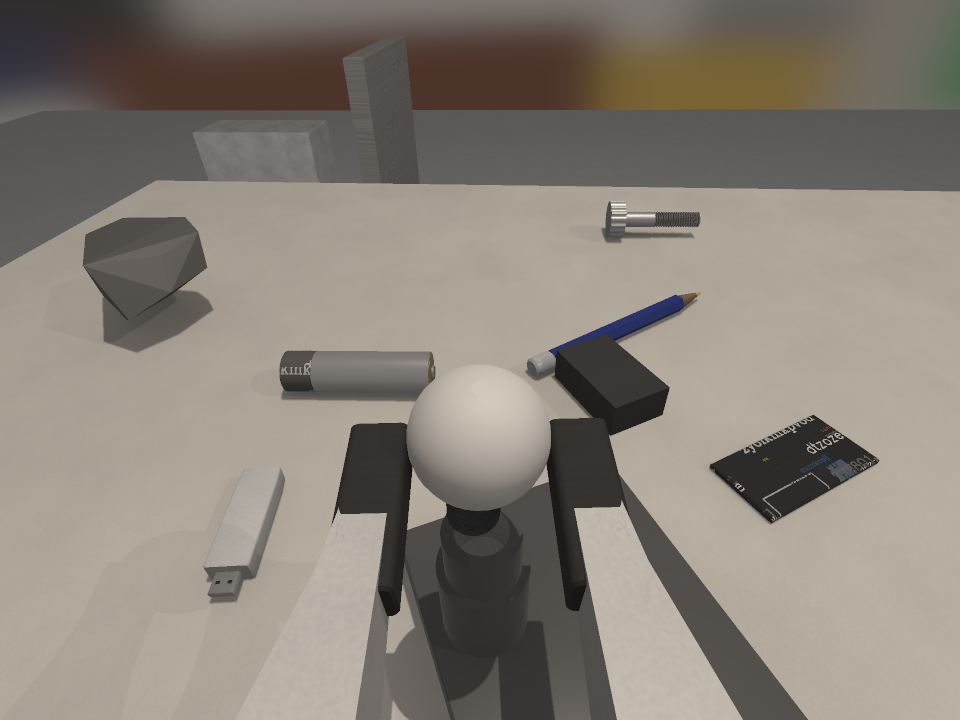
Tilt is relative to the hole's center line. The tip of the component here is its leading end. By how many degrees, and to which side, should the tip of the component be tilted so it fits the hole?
4° to the right

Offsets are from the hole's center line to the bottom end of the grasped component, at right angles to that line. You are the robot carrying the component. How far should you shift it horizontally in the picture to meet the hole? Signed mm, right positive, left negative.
+2 mm

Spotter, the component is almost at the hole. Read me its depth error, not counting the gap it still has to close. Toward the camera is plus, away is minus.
-1 mm

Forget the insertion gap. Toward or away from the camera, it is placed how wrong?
Too far away from the camera

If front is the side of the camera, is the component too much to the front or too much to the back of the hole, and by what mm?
Too much to the back, 1 mm.

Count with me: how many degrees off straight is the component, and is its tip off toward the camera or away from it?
7 degrees, away from the camera.
